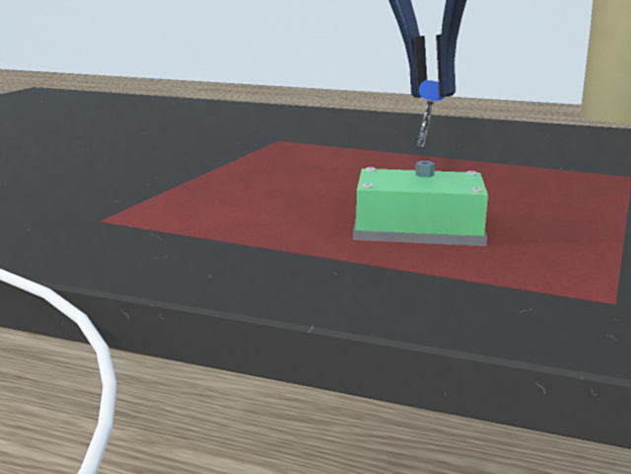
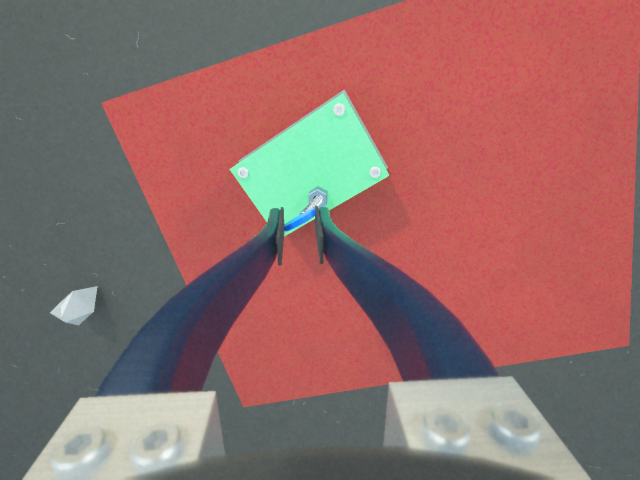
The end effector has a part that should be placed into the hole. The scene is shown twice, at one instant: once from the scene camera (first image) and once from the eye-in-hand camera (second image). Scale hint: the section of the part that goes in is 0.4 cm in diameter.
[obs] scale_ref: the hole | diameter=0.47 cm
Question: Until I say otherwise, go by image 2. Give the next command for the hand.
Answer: Swing the part's back end 9.9 degrees right and 2.7 degrees toward the camera, pivoting on its tip. Move the part 0.9 mm left and 3.8 mm away from the camera. Then slide it straight in.
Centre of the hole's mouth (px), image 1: [425, 162]
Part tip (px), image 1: [420, 145]
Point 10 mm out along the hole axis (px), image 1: [426, 146]
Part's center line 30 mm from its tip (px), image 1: [431, 95]
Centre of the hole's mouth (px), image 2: [317, 199]
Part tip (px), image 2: [319, 198]
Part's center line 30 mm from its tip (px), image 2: [301, 217]
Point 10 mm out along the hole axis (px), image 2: [315, 205]
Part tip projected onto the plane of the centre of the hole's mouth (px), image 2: [320, 193]
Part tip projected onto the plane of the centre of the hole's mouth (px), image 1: [419, 163]
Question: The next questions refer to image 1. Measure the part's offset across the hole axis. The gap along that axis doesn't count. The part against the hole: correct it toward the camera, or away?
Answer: away
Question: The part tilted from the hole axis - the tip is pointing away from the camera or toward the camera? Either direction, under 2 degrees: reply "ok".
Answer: Away
